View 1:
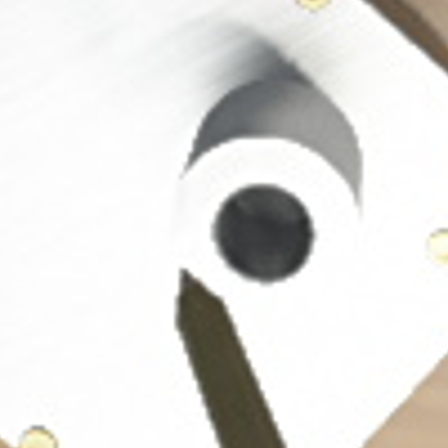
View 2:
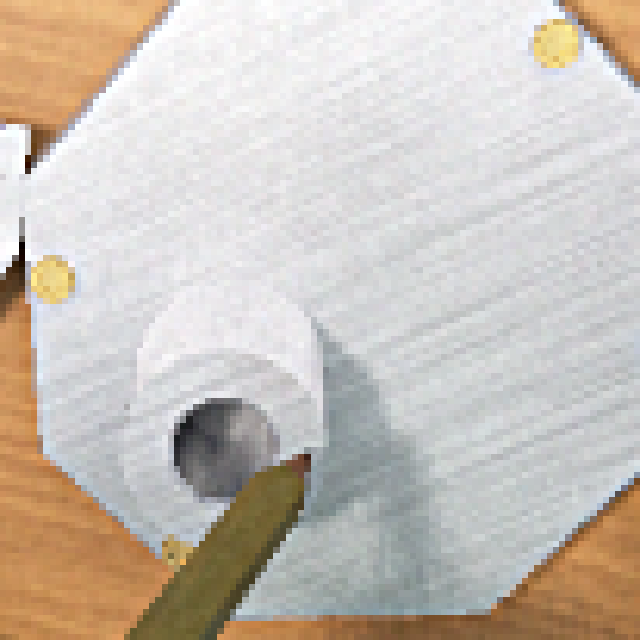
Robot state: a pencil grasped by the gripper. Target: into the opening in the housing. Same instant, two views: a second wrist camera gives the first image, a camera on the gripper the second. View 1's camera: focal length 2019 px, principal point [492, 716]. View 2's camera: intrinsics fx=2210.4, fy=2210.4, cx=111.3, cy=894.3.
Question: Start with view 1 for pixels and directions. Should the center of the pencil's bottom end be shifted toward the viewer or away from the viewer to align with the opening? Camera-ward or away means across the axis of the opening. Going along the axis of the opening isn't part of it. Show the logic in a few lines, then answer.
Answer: View 1: leading end at [182, 267], opening at [264, 234]
View 2: leading end at [309, 451], opening at [223, 452]
Let g be the gap along the axis, d the offset away from view 1's camera, and s the offset to the right in view 1
s ≈ -10.3 mm
In view 1 it looks 7.3 mm out along the axis: 0.29 g + 0.96 d + 0.05 s = 7.3
In view 2 it looks -1.1 mm out along the axis: 0.31 g - 0.92 d - 0.23 s = -1.1
Solving: g = 6.8 mm, d = 6.1 mm
So: toward
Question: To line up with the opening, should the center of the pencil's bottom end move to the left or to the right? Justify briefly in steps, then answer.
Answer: Leading end at [182, 267], opening at [264, 234]
Gap along the axis ≈ 7.1 mm
Pushed straight in, it lands at [186, 252]
Its miss has a component of 70.2 px to the left
Scale that way ≈ 6.82 px/mm
Offset = 70.2 / 6.82 = 10.3 mm
So: right
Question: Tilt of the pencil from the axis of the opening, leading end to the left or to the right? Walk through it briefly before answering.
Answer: Leading end at [182, 267]
50 mm back along its center line: [230, 391]
If it were straight, that would be at [144, 388]
The difference has a component of 84.1 px to the right
At about 8.11 px/mm, that's 84.1 / 8.11 = 10.4 mm
Its back end leans asin(10.4 / 50) = 12° that way, so its leading end points to the left
So: left
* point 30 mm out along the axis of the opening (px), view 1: [251, 298]
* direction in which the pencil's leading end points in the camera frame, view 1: [-0.25, -0.50, 0.83]
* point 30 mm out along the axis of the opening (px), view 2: [216, 526]
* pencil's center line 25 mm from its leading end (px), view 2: [268, 507]
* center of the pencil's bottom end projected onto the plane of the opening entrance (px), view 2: [309, 435]
